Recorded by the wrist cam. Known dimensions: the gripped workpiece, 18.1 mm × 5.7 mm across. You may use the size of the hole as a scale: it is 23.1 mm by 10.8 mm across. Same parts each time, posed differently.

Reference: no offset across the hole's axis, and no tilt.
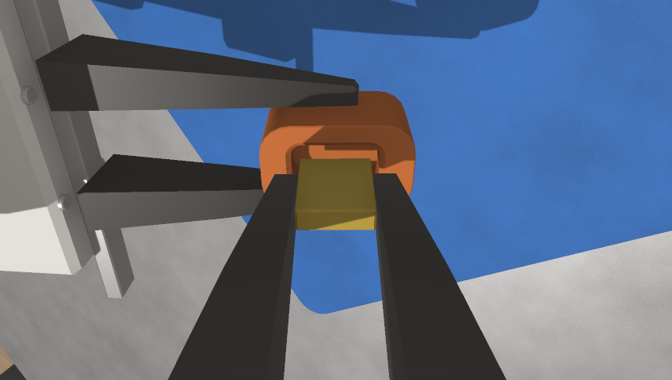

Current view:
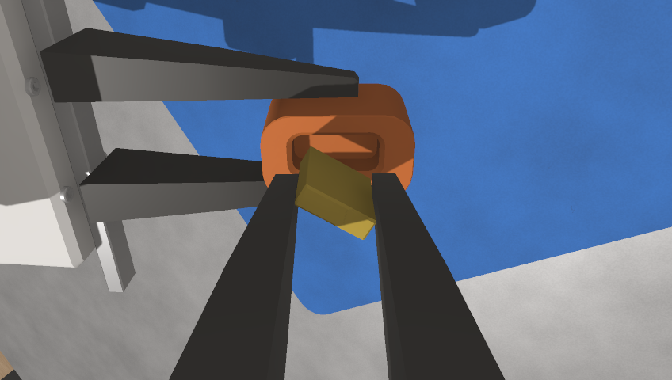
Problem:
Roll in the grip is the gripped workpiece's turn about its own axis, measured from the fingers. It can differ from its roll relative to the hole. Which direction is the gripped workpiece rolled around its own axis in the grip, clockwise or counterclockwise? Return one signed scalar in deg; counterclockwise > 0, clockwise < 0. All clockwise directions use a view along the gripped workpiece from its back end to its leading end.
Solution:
-31
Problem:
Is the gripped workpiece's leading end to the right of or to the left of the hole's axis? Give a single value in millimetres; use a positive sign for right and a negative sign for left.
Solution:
0
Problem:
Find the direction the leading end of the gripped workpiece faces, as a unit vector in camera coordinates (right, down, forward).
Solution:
[0.00, -0.42, 0.91]

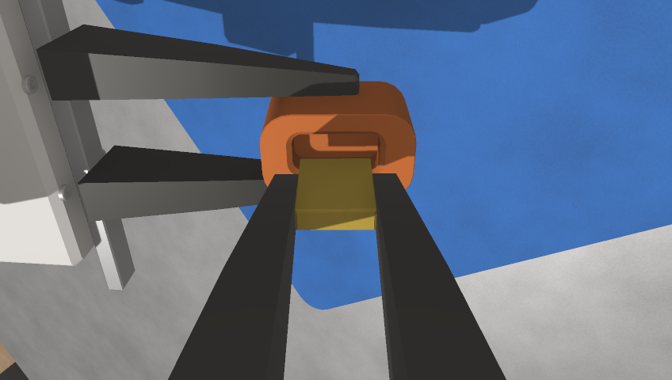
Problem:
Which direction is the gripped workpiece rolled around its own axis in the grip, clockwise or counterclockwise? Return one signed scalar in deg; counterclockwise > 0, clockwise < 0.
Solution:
0
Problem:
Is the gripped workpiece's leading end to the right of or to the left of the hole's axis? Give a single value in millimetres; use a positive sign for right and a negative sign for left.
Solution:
0
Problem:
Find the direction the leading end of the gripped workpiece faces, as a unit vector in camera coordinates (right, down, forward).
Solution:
[0.00, -0.53, 0.85]

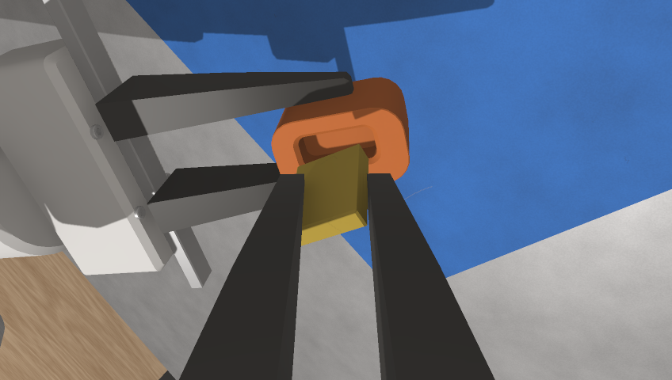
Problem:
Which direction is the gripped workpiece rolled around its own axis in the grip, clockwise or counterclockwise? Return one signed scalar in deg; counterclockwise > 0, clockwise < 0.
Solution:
28
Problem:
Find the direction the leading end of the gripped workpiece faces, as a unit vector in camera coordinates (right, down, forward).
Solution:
[0.07, -0.67, 0.74]

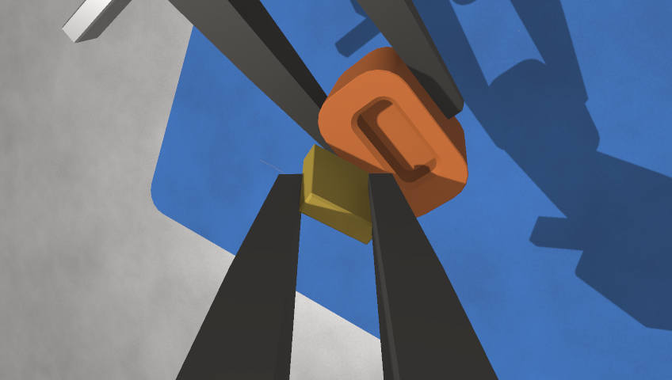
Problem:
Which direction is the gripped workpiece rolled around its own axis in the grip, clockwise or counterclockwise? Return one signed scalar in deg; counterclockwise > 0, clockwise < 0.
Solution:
-32
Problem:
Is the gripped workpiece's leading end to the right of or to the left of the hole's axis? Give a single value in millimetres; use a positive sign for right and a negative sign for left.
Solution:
-13
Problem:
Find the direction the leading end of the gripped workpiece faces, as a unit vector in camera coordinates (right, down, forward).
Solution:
[0.00, -0.53, 0.85]

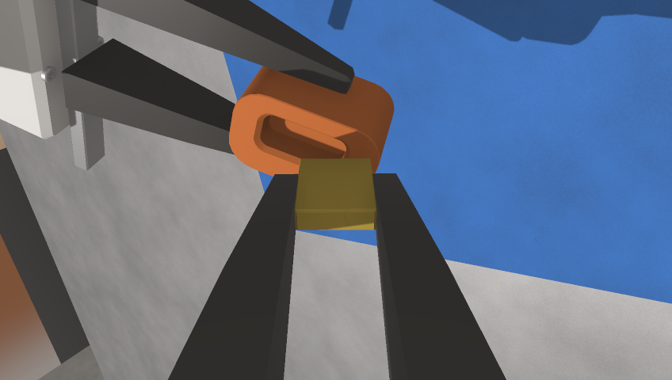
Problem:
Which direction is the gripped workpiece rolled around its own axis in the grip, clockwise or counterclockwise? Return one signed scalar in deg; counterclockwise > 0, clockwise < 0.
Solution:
0
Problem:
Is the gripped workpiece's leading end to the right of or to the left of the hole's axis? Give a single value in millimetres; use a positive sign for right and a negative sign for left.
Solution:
10
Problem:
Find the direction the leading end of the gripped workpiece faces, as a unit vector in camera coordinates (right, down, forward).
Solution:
[0.00, -0.53, 0.85]

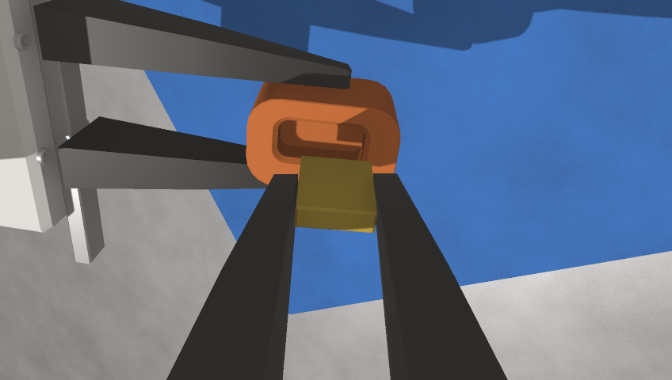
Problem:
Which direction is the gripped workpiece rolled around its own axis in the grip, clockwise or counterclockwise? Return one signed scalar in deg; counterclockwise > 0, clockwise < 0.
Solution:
-6
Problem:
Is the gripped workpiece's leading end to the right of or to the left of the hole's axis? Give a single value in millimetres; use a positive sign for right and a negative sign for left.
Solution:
4
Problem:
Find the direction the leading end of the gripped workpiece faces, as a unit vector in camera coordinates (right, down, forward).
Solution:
[0.00, -0.53, 0.85]

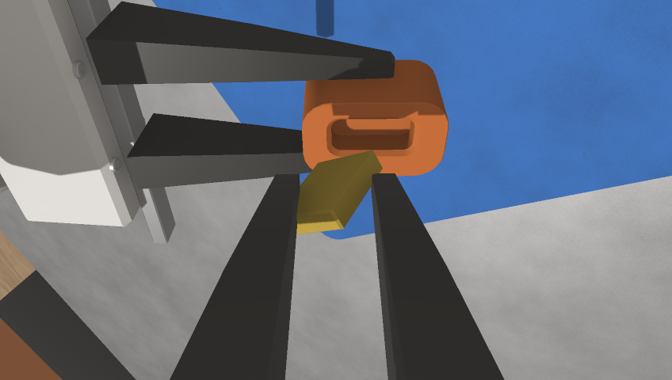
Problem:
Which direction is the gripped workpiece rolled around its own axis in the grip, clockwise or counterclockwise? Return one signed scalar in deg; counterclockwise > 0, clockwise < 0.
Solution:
31
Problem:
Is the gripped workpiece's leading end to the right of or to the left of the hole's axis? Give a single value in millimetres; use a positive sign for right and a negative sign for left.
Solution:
-7
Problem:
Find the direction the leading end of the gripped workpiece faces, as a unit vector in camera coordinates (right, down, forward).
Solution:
[0.44, -0.60, 0.67]
